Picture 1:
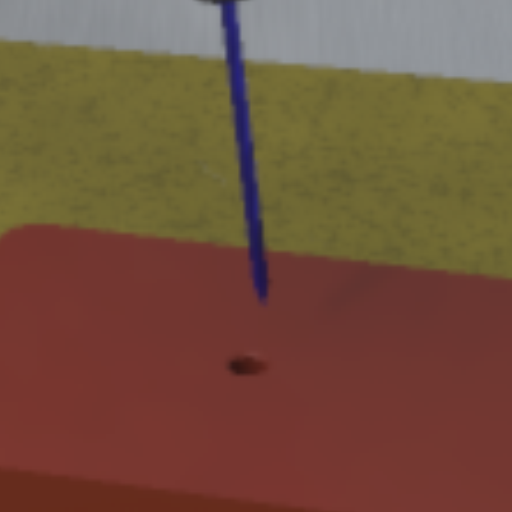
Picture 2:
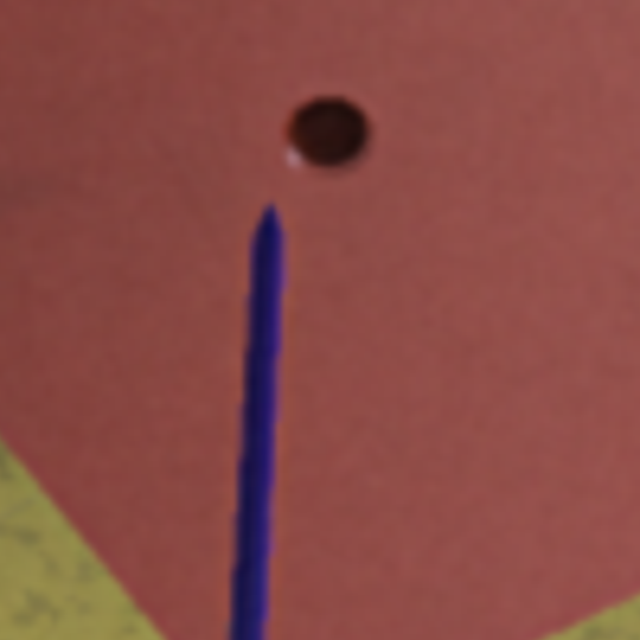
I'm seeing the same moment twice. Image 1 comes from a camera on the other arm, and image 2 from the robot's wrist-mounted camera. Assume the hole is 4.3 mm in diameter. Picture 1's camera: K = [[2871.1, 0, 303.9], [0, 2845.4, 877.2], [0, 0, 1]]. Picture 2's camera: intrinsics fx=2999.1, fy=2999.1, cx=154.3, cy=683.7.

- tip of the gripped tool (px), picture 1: (263,306)
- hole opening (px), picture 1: (247,363)
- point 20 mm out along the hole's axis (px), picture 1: (243,204)
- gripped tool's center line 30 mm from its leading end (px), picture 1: (232,41)
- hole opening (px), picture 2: (328,137)
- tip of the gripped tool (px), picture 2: (270,202)
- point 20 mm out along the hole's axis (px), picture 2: (342,336)
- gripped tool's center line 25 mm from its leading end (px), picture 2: (251,553)
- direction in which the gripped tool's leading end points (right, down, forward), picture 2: [0.06, -0.77, 0.63]
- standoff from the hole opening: 6 mm
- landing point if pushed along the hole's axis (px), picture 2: (268,147)
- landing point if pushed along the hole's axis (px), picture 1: (264,351)

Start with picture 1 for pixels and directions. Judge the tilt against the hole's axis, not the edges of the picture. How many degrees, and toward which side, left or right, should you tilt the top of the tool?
5.3 degrees, right

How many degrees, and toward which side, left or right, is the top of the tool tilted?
5.3 degrees, left

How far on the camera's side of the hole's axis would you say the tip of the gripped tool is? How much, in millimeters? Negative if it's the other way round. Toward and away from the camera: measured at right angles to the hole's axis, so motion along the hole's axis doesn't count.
-3

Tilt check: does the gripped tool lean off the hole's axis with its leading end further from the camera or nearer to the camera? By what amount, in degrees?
nearer, 10.6°

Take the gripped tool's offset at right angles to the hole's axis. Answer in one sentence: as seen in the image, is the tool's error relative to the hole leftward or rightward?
Its error is rightward.

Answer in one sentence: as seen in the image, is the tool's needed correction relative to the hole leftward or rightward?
Its needed correction is leftward.

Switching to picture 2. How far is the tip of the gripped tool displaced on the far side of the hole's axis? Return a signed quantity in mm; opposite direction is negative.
0

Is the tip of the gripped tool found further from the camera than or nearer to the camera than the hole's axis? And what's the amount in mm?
0 mm

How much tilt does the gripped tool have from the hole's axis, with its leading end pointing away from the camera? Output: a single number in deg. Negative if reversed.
-11.2
